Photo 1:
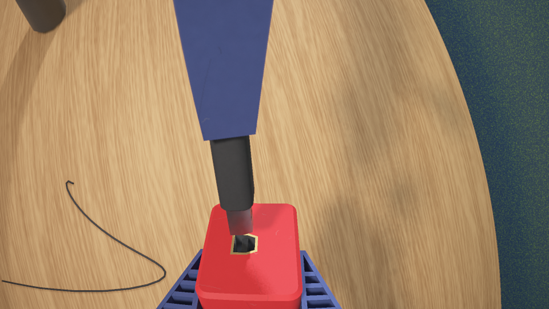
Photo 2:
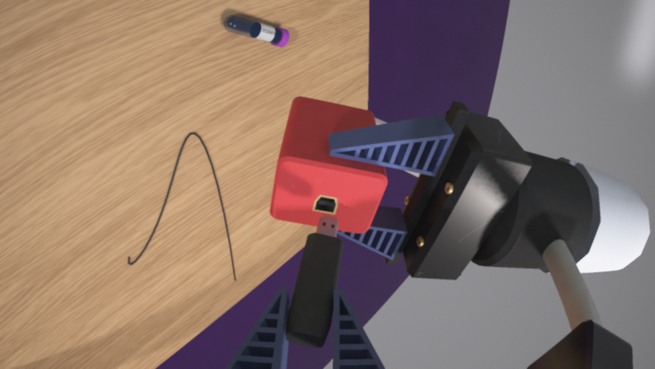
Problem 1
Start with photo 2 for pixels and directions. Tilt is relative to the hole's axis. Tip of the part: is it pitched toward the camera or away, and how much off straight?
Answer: Toward, 2°
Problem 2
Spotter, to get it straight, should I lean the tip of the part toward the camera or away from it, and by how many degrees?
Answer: Away from the camera, 2°
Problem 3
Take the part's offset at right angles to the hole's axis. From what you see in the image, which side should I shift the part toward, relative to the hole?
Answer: The left
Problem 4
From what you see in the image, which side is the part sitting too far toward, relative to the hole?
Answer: The right
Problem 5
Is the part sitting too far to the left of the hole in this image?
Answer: No
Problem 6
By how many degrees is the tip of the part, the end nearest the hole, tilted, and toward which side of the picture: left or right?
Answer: 7° to the right
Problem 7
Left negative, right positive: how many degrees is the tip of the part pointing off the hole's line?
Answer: 7°
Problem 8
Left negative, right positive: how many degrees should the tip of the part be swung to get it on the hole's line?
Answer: -7°
